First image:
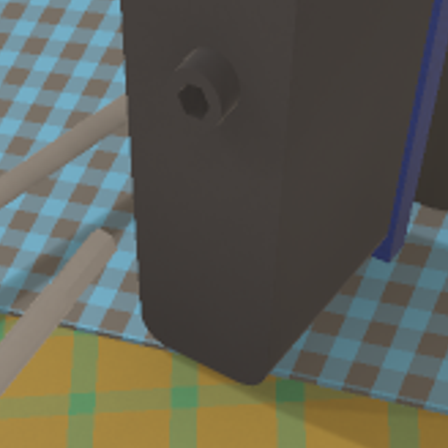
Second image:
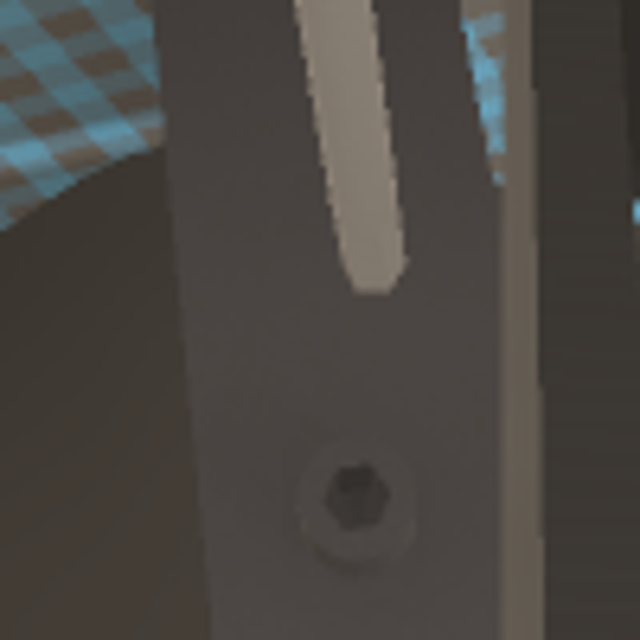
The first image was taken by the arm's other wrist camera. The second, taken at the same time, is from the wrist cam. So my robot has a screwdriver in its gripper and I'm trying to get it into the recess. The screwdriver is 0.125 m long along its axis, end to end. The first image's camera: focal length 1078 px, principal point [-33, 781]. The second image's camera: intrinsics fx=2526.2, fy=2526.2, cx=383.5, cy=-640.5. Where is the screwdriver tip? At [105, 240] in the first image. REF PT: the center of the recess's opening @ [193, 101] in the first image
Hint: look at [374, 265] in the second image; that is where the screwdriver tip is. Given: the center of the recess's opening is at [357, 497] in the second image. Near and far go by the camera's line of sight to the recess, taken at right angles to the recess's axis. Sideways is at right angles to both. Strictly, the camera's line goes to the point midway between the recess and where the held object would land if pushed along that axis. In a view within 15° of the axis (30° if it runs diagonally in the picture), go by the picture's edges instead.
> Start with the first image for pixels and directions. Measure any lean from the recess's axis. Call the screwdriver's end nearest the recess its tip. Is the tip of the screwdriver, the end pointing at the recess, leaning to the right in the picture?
No
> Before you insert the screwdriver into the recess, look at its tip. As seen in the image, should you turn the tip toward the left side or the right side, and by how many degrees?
The right side, 2.9 degrees
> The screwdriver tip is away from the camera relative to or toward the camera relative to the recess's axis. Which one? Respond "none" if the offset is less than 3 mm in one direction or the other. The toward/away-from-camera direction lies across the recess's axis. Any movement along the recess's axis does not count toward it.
Away
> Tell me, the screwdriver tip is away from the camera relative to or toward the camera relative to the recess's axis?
Away
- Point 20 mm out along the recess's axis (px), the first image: [90, 213]
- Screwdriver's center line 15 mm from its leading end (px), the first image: [35, 326]
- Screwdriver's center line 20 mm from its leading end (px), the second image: [353, 127]
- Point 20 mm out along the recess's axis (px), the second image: [349, 390]
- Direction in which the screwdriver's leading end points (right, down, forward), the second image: [0.06, 0.68, 0.73]
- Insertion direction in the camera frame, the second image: [0.02, 0.67, 0.75]
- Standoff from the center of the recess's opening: 14.8 mm
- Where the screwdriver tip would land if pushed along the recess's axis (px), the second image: [378, 349]
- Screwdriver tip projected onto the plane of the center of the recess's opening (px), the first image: [175, 163]
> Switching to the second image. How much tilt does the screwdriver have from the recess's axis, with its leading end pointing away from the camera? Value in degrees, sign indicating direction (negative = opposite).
-1.3
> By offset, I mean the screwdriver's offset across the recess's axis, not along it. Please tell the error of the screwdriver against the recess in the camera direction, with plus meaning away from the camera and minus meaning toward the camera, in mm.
+9.9 mm
